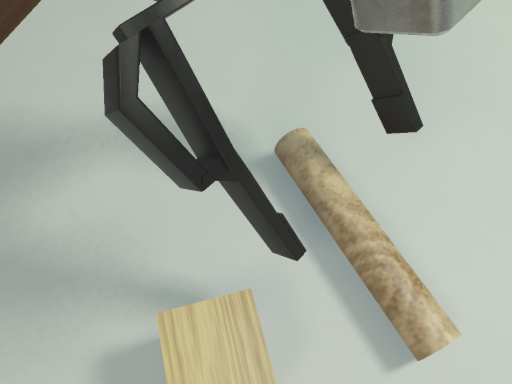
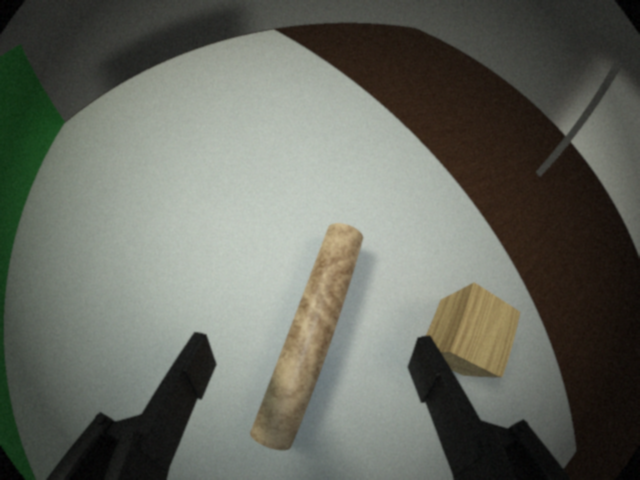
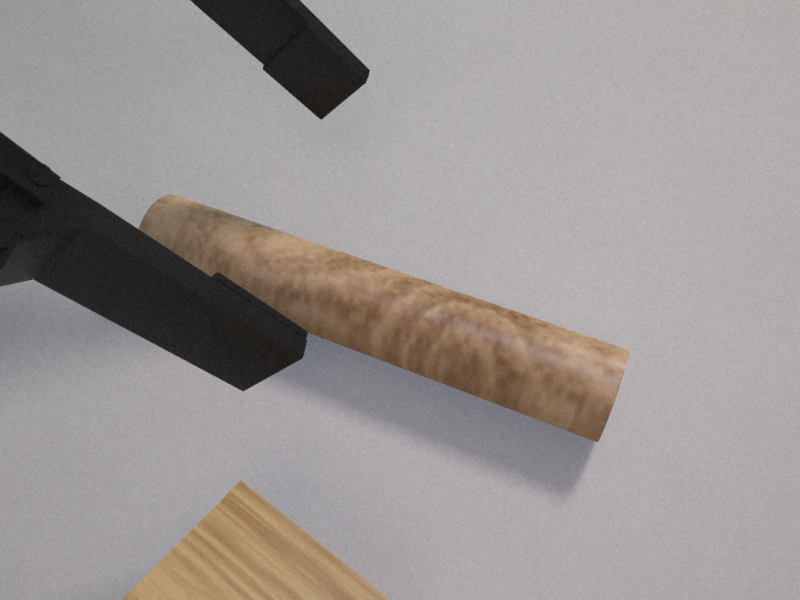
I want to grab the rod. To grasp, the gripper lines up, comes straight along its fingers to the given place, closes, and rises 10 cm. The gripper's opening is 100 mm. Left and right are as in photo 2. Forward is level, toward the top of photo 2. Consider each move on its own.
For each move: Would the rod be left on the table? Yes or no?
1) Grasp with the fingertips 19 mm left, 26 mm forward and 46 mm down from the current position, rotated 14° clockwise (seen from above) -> No
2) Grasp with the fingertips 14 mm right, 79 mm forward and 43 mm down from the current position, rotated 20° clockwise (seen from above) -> No
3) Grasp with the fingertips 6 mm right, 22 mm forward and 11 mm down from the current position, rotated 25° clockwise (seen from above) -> Yes
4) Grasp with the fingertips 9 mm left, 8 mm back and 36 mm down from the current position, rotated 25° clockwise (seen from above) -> No
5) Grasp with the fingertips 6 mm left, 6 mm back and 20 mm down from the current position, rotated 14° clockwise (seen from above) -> Yes
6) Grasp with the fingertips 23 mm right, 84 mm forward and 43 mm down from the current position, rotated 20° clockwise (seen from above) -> No
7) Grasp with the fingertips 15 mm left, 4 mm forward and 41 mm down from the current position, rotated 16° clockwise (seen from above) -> No
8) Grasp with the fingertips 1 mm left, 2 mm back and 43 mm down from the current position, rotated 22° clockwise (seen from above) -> No
